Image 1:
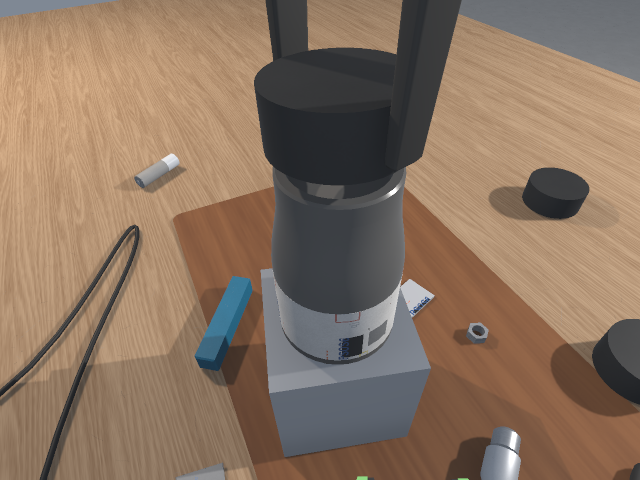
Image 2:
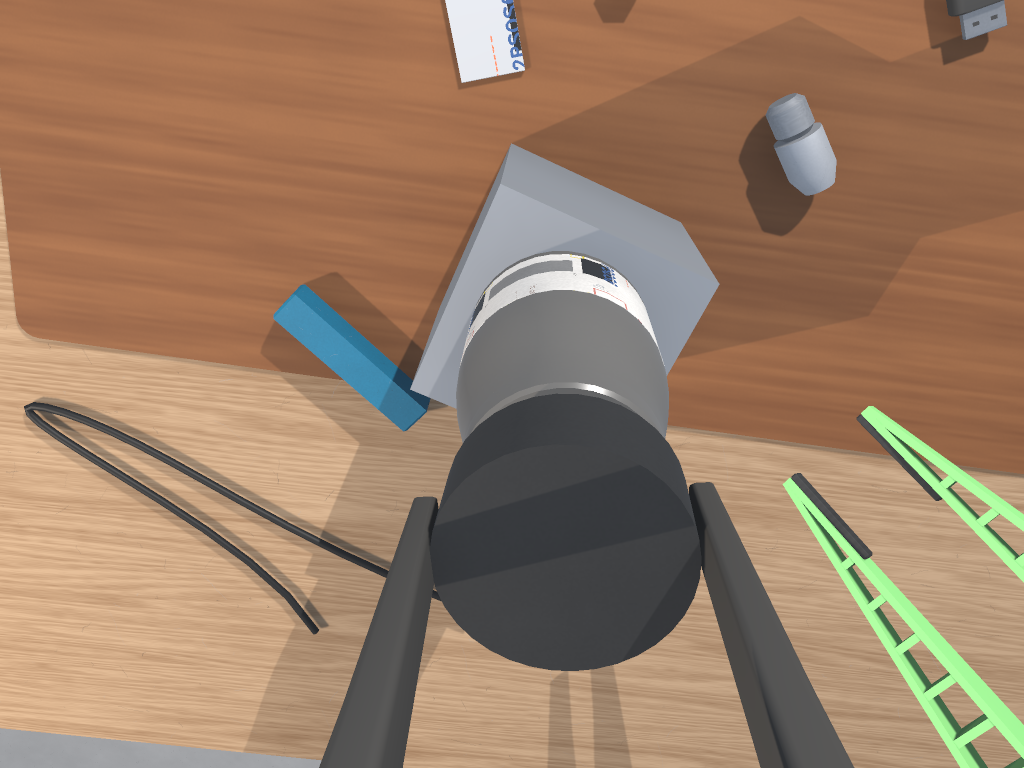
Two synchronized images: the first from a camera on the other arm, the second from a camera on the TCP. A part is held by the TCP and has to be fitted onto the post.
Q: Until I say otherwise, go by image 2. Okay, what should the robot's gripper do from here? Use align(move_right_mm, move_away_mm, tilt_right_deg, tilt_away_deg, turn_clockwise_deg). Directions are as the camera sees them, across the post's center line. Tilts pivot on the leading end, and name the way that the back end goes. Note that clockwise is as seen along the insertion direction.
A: align(0.0, -0.1, 2, 0, 0)
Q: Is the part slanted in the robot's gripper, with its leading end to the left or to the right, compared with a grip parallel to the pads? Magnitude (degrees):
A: right, 3°
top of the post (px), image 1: (338, 164)
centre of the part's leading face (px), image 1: (339, 142)
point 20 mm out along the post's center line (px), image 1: (339, 111)
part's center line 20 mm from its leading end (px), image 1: (339, 83)
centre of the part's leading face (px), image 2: (565, 502)
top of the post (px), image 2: (564, 481)
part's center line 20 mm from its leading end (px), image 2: (564, 557)
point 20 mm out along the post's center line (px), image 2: (566, 531)
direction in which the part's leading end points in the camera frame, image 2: [0.07, -0.39, 0.92]
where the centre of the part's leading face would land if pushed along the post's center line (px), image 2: (564, 481)
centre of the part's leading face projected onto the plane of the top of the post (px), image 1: (338, 165)
